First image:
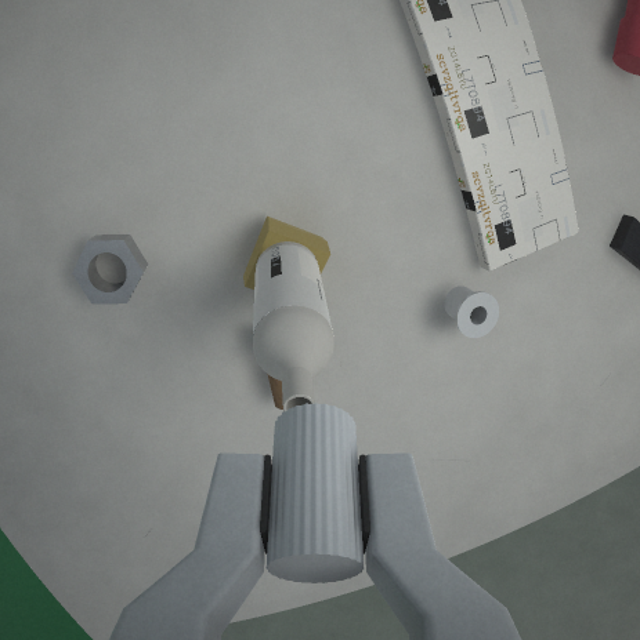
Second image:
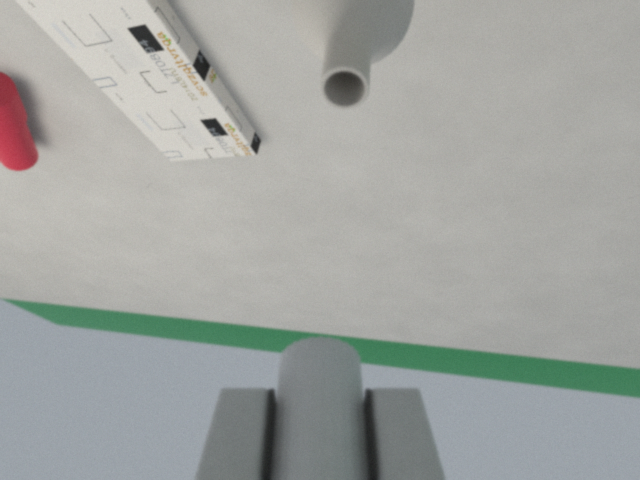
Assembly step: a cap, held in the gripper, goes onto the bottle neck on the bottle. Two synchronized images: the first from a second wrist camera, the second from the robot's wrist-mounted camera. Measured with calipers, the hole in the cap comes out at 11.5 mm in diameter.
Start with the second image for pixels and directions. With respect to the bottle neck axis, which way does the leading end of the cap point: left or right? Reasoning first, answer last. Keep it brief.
Leading end at [319, 361]
20 mm back along its center line: [319, 461]
If it were straight, that would be at [310, 468]
The difference has a component of 9.1 px right
At about 5.8 px/mm, that's 9.1 / 5.8 = 1.6 mm
Its tail end leans asin(1.6 / 20) = 5° that way, so its leading end points left
=> left
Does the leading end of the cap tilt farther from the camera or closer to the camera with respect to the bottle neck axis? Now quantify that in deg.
11° farther
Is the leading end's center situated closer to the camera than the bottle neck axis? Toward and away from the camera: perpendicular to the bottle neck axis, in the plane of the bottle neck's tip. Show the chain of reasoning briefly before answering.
The second image: leading end at [319, 361], bottle neck at [344, 89]
The first image: leading end at [315, 427], bottle neck at [299, 407]
Let g be the gap along the axis, d the offset away from the second image's camera, and s the offset to the right in the second image
s ≈ 0.2 mm
In the second image it looks 52.4 mm out along the axis: 0.56 g + 0.83 d = 52.4
In the first image it looks 4.5 mm out along the axis: 0.67 g - 0.74 d - 0.07 s = 4.5
Solving: g = 43.8 mm, d = 33.6 mm
=> no
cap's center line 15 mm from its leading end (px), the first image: [315, 493]
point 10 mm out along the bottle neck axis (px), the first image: [301, 429]
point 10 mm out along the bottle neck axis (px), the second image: [341, 120]
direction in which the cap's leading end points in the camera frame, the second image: [0.00, -0.66, 0.75]
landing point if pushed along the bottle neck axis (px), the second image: [334, 202]
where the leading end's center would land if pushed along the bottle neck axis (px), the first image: [301, 315]
